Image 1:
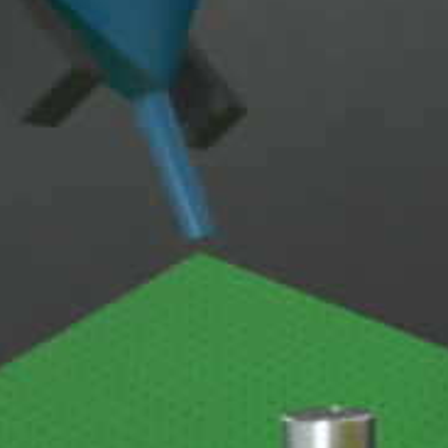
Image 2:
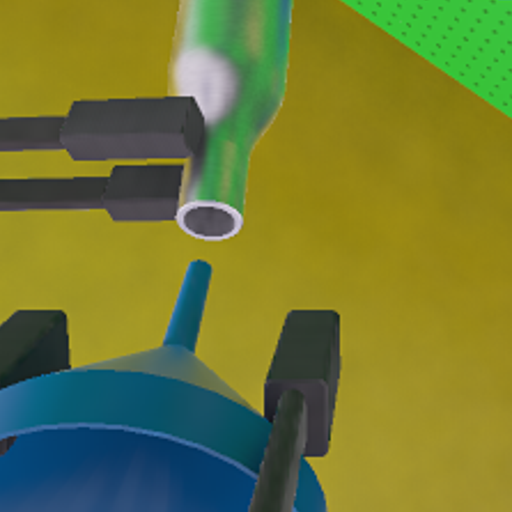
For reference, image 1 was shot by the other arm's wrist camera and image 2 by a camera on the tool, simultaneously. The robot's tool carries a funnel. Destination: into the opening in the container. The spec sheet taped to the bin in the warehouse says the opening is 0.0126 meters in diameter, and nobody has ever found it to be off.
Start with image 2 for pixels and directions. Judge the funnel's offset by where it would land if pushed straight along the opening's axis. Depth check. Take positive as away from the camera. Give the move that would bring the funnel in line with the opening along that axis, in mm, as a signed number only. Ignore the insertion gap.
+25.6

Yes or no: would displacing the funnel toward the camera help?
No

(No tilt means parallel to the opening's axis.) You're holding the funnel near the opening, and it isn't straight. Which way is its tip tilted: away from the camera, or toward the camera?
away

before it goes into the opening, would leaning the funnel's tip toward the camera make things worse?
no

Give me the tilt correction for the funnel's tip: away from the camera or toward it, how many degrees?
Toward the camera, 19°

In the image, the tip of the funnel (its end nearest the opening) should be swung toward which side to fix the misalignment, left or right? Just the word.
left

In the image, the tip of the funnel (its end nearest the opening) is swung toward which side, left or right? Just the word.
right

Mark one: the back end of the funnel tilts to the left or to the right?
left
